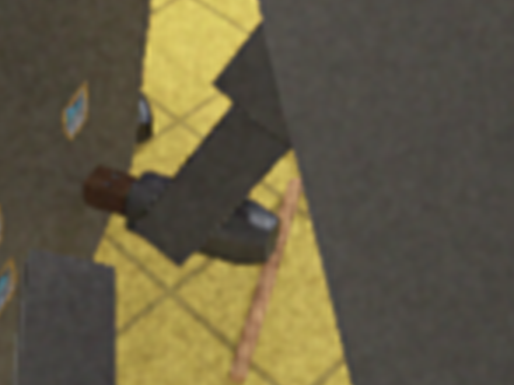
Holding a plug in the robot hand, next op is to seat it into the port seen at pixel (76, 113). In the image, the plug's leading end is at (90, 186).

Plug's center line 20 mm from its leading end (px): (168, 209)
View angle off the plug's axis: 67 degrees
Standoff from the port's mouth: 1.2 mm
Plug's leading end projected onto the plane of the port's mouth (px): (85, 185)
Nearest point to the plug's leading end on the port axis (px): (80, 115)
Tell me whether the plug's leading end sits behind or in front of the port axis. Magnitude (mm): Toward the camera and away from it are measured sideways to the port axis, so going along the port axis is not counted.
Behind, 17.9 mm
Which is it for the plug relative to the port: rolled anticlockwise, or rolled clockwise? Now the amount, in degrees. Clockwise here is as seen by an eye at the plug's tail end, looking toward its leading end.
Can't tell exactly from this view: probably between 32 degrees clockwise and 16 degrees anticlockwise. I'd look again from closer, or from another side.
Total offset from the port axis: 23.1 mm
